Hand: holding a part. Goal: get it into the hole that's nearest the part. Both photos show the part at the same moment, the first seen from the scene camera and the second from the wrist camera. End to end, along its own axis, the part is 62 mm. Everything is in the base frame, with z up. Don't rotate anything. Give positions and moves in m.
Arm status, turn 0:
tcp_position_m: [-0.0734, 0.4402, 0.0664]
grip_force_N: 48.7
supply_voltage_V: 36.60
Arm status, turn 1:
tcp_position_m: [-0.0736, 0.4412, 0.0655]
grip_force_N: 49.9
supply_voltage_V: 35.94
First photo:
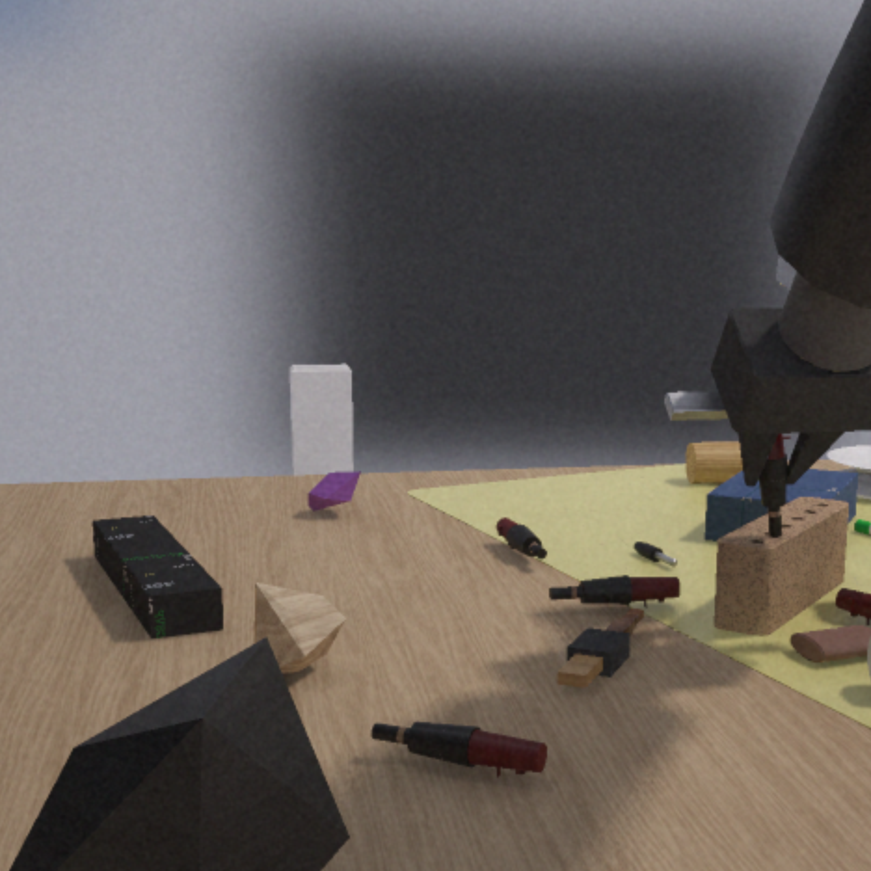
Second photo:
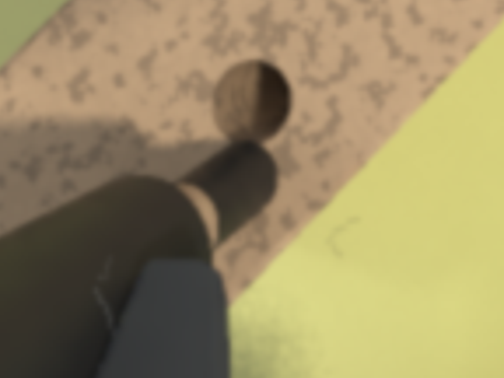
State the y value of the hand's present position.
0.4412 m
